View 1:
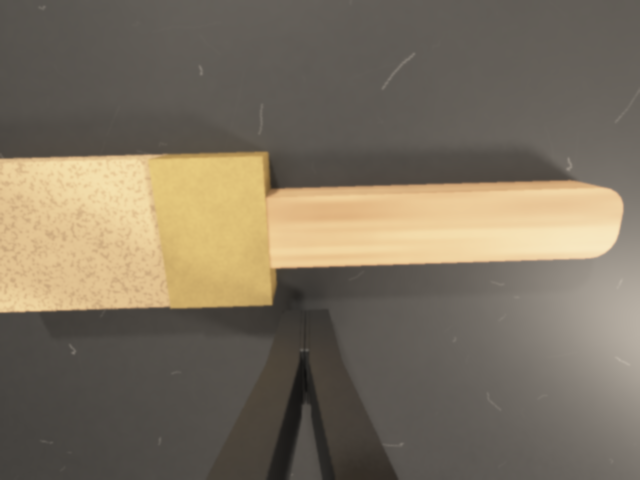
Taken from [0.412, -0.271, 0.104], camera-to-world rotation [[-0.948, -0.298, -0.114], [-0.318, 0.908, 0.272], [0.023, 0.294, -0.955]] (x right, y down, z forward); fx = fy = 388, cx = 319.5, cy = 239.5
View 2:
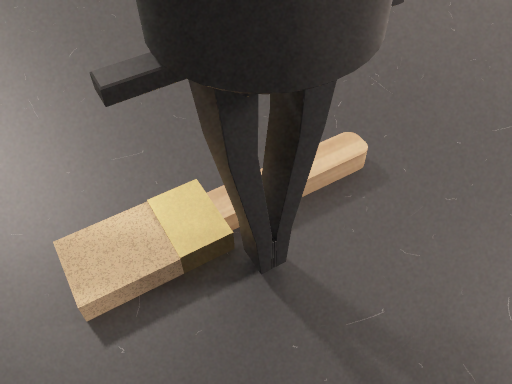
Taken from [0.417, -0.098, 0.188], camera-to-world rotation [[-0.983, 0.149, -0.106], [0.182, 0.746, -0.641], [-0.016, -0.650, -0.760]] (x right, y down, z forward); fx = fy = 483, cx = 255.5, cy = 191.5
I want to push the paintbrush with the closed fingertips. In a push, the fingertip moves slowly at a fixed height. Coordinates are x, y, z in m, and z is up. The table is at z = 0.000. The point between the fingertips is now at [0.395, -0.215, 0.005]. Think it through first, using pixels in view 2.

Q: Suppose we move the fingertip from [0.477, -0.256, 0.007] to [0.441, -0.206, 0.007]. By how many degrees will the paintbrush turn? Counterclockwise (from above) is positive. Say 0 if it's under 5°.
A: Center of mass: [209, 215]
Path: [79, 210] to [160, 287]
Looking along the push, its line passes 0.040 m right of the center of mass.
Pushing on the right turns it counterclockwise.
Answer: 30
